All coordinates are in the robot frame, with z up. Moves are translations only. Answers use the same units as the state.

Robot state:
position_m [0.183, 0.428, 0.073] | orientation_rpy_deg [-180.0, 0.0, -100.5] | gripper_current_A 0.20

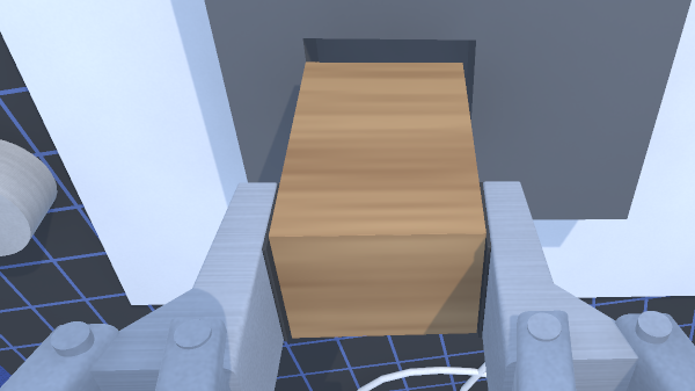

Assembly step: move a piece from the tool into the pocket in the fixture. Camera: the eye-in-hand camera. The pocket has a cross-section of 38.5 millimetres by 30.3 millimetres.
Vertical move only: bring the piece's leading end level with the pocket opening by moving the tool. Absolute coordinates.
[0.183, 0.428, 0.067]

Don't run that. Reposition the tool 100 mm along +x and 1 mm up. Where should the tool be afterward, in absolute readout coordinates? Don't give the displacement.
[0.283, 0.428, 0.074]
